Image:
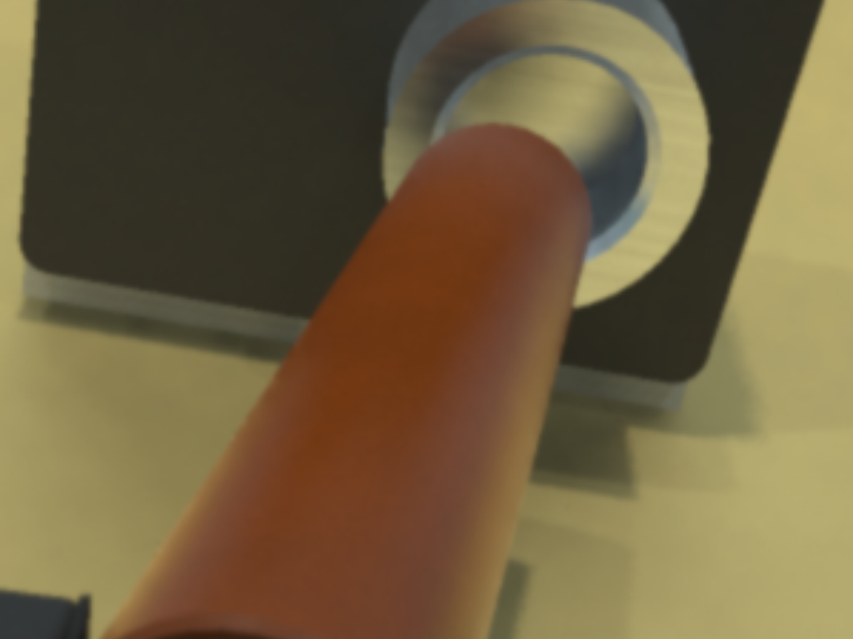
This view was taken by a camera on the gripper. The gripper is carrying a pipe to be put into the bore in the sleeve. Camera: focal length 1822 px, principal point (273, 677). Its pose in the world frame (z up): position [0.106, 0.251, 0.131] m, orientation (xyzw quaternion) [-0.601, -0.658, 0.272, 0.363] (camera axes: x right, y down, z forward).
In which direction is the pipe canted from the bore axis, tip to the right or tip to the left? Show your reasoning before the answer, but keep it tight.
Tip at (492, 223)
50 mm back along its center line: (434, 352)
If it were straight, that would be at (500, 411)
The difference has a component of 59.8 px to the left
At about 9.93 px/mm, that's 59.8 / 9.93 = 6.0 mm
Its rear end leans asin(6.0 / 50) = 7° that way, so its tip points to the right
So: Right

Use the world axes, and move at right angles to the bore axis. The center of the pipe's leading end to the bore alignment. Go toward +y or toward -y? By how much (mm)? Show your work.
Move to the right ≈ 7.2 mm, along [0.06, 0.95, 0.30]
Move away from the viewer ≈ 0.9 mm, along [0.02, 0.30, -0.95]
y: 7.2 × 0.95 + 0.9 × 0.3 = 7.1 mm
So: +y, 7.1 mm

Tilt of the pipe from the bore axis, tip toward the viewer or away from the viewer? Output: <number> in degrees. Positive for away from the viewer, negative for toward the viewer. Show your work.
Tip at (492, 223)
50 mm back along its center line: (434, 352)
If it were straight, that would be at (500, 411)
The difference has a component of 62.0 px toward the viewer
At about 8.92 px/mm, that's 62.0 / 8.92 = 7.0 mm
Its rear end leans asin(7.0 / 50) = 8° that way, so its tip points away from the viewer
So: +8

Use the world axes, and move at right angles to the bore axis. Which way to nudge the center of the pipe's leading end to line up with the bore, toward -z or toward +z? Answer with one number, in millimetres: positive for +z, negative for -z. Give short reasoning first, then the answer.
Move to the right ≈ 7.2 mm, along [0.06, 0.95, 0.30]
Move away from the viewer ≈ 0.9 mm, along [0.02, 0.30, -0.95]
z: 7.2 × 0.3 + 0.9 × -0.95 = 1.3 mm
So: +1.3

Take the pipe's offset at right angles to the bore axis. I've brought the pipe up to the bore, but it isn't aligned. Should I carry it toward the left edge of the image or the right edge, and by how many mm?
The right edge, 7.2 mm

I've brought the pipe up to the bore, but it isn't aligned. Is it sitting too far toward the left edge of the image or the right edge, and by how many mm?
The left edge, 7.2 mm

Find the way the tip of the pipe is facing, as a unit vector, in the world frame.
[-0.97, 0.22, -0.10]

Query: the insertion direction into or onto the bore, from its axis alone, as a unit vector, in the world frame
[-1.00, 0.07, 0.00]

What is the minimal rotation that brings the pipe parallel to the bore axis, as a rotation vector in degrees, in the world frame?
[0, 6, 9]
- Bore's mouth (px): (544, 162)
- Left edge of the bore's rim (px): (441, 175)
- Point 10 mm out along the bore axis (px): (547, 190)
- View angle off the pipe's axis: 16°
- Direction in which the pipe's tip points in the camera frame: [0.22, -0.47, 0.85]
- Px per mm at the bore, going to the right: 7.6
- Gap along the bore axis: 21.3 mm
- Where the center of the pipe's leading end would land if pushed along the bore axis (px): (489, 162)
